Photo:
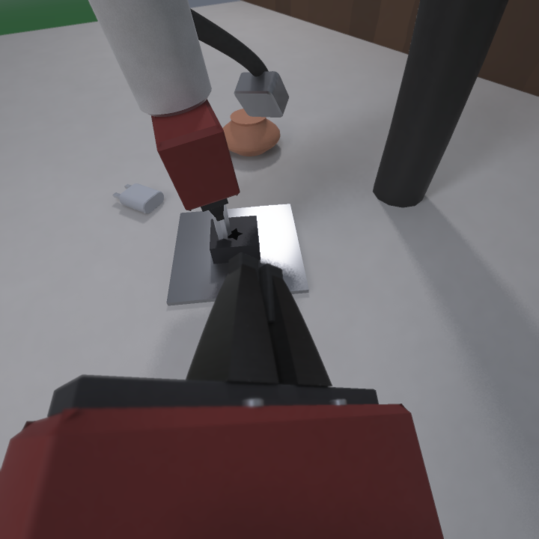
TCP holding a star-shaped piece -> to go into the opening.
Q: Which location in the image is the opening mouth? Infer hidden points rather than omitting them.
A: (233, 234)

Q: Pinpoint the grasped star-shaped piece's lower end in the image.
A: (224, 235)

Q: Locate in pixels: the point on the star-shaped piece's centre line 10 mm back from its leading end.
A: (222, 228)

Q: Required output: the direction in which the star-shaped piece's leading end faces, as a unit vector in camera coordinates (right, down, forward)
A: [0.05, 0.66, 0.75]

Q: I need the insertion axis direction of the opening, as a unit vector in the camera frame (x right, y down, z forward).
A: [0.03, 0.63, 0.78]

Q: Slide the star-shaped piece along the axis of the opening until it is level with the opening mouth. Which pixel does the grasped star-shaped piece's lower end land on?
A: (224, 238)

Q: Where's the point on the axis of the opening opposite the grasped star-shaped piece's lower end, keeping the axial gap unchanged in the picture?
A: (233, 231)

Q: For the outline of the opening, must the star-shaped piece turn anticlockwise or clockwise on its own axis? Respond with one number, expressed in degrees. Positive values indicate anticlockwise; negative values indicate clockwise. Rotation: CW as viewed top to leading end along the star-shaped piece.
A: -13.4

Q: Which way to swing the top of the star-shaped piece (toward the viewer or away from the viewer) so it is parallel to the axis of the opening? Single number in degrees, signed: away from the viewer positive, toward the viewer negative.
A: -2.7

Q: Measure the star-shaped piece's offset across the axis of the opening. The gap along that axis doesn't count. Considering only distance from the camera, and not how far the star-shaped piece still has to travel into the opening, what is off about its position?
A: It is too close to the camera
